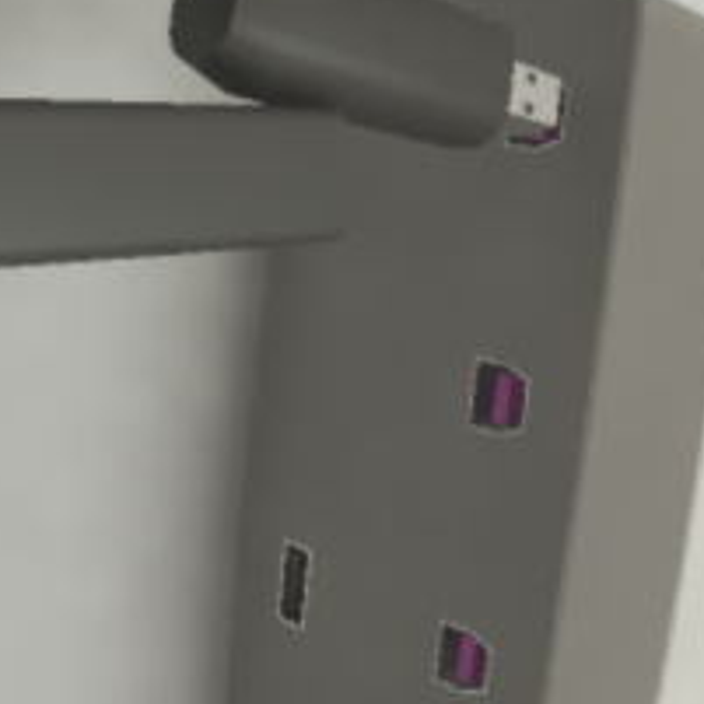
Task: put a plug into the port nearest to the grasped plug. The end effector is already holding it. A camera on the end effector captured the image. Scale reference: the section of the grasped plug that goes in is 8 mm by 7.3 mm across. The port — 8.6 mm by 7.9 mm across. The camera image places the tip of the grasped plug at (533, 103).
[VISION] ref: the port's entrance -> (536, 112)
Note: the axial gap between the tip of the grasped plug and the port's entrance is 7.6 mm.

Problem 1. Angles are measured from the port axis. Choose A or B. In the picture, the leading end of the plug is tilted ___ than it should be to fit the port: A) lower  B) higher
A

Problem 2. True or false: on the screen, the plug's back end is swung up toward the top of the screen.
True

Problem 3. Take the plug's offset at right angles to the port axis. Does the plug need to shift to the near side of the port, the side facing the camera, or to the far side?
far

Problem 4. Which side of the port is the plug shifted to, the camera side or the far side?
The camera side, 4.5 mm.

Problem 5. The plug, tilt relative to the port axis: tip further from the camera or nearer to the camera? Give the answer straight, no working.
nearer

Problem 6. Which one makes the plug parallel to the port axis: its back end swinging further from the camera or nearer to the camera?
nearer
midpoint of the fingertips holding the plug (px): (304, 28)
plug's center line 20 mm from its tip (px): (421, 67)
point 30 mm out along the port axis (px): (378, 73)
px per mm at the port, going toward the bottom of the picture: 7.9
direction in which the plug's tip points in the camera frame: [0.61, 0.16, 0.77]
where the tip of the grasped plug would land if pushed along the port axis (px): (567, 112)
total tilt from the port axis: 4°
